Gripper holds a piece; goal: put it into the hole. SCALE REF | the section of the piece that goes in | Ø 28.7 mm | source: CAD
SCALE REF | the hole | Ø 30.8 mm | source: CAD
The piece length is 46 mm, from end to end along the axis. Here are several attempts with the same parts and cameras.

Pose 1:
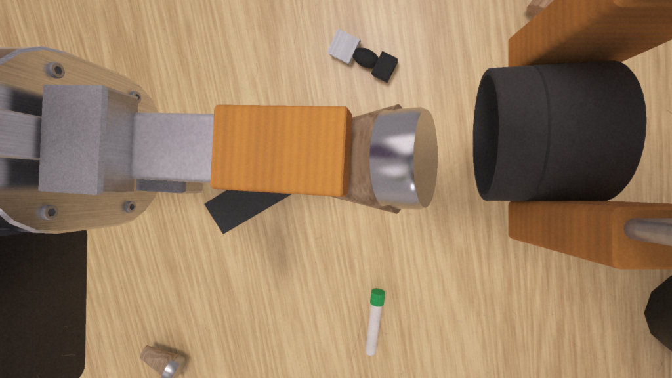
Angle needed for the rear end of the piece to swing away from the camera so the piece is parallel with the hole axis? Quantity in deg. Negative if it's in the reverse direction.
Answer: -17

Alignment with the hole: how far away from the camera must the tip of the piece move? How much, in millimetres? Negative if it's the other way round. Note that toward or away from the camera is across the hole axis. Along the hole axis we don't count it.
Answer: -3

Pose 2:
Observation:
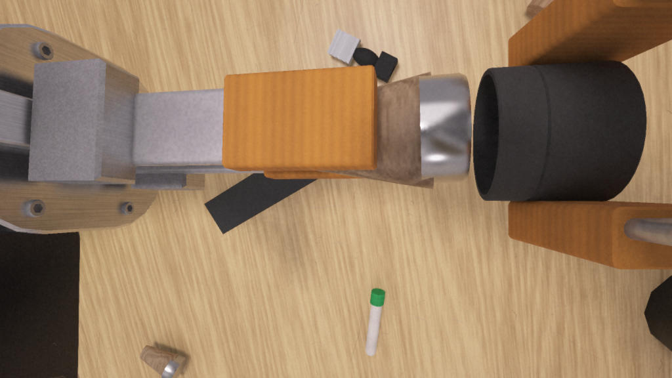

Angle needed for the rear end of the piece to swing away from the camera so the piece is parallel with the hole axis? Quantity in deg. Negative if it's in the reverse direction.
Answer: -2

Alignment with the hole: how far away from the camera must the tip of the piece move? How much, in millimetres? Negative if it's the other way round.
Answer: 0

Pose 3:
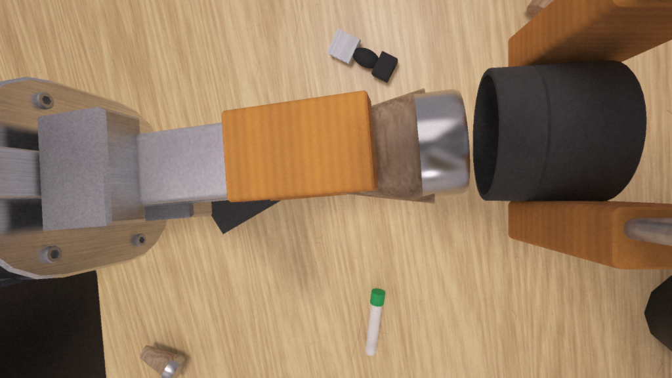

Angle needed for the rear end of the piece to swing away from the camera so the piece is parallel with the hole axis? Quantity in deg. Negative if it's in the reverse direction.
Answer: 0

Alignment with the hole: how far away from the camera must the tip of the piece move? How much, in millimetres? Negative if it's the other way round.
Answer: -2

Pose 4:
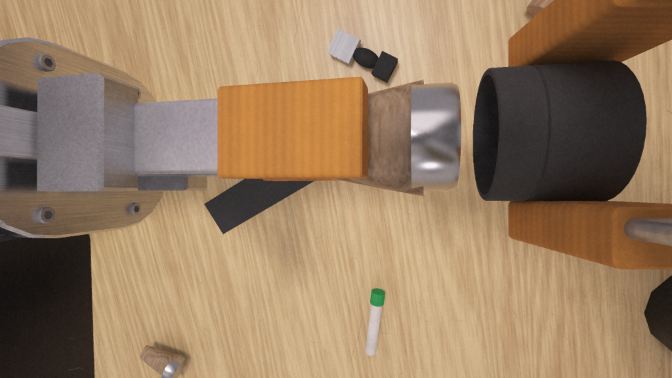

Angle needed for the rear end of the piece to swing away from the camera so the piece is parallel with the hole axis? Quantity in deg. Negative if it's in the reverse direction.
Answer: -2

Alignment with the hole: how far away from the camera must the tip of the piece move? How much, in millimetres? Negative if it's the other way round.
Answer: -1

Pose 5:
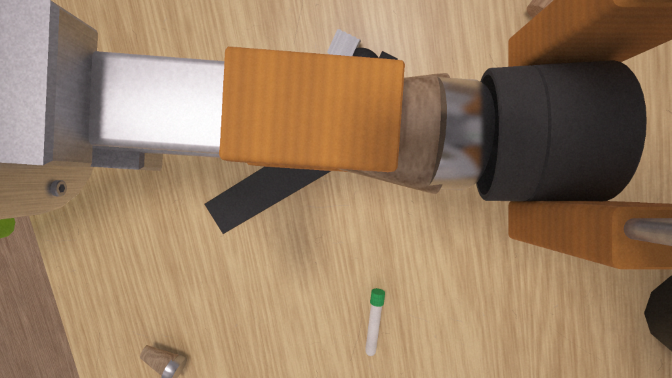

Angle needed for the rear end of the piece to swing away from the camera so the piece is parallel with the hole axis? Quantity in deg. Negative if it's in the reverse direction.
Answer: 13

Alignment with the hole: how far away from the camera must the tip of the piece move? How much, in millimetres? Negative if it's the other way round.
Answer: 0

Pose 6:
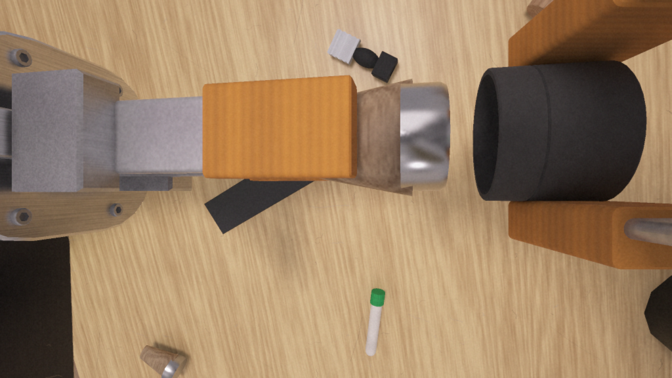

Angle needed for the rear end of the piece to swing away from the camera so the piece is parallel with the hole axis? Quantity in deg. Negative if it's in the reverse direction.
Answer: 0

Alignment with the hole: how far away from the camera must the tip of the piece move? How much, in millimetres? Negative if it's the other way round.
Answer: 0

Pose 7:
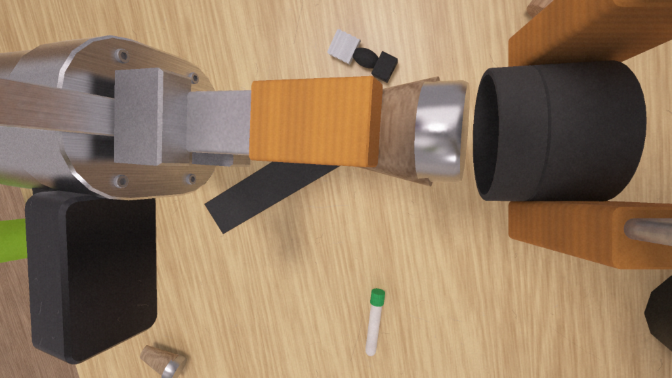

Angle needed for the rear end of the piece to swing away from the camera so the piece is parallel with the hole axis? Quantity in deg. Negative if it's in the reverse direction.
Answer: -12

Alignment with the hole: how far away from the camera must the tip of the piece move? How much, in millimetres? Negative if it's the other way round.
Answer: -7
